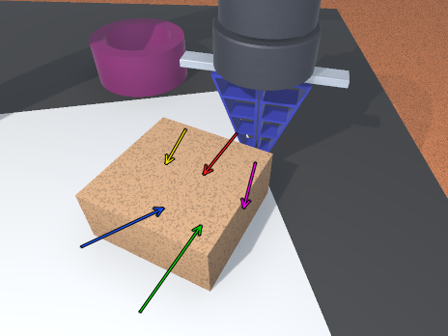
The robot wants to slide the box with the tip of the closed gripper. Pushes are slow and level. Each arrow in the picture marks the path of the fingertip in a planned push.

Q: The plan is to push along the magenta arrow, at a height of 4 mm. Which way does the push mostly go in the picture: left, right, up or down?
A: down

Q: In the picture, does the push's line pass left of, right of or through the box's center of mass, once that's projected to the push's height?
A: Right of it

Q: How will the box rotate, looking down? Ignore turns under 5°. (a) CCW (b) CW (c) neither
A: b
